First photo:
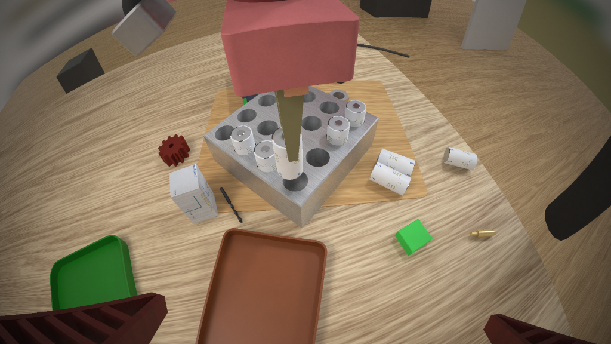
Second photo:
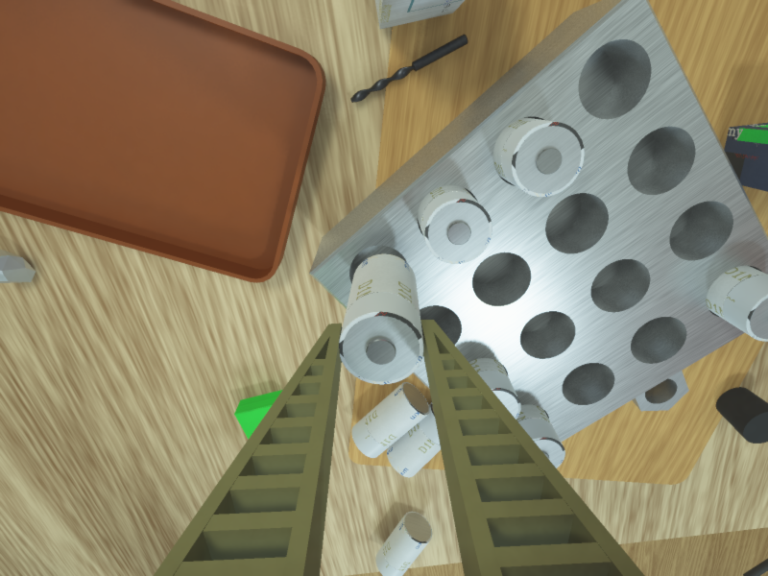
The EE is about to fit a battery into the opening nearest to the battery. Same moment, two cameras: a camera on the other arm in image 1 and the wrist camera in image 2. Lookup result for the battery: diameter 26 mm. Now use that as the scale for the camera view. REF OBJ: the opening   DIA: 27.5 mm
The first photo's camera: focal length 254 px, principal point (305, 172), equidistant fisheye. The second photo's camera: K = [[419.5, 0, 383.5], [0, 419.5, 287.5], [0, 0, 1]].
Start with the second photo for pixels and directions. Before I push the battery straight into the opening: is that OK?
Not yet. Swing the battery's rear end 2° right, pivoting on its tip. Shift the battery 2.0 mm left and 3.8 mm to the far side. Then push it straight in.
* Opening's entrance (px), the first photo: (295, 180)
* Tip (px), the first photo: (290, 168)
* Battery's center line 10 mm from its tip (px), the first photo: (289, 163)
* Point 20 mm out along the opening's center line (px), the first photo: (294, 169)
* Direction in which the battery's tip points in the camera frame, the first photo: [0.01, 0.54, 0.84]
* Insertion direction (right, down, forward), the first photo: [0.02, 0.58, 0.82]
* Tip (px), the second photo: (384, 283)
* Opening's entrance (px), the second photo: (379, 273)
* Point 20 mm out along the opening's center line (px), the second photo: (380, 292)
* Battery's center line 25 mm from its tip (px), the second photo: (383, 311)
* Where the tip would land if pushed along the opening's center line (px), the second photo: (383, 265)
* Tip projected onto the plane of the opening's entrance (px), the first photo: (291, 179)
